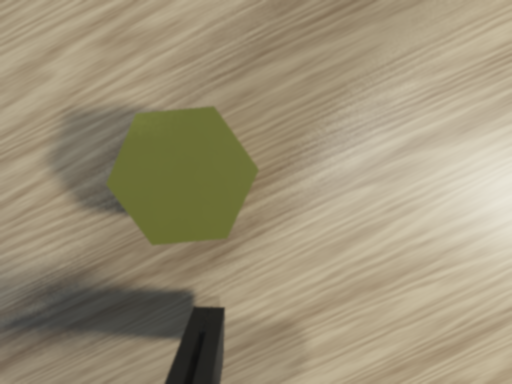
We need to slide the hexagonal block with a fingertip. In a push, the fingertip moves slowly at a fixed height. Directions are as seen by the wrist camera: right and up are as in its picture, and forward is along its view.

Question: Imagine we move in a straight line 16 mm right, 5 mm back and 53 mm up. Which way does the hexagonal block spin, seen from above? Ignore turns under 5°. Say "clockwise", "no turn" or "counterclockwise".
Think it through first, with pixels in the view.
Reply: The push goes from [209, 333] to [247, 202].
In the view, it goes mostly up.
The center of mass is at [194, 173].
The push's line passes right of the center of mass.
Pushing up, right of the center of mass, turns it counterclockwise.
Answer: counterclockwise
